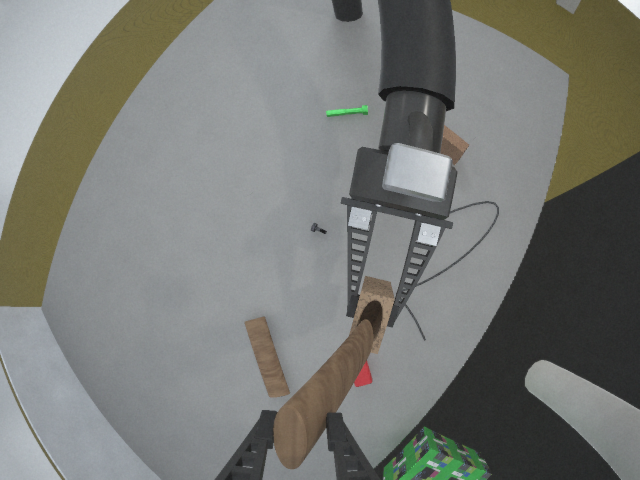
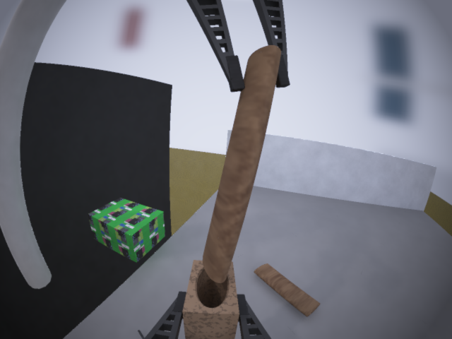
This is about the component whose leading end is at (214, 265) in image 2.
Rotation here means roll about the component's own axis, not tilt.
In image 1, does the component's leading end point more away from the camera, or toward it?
away
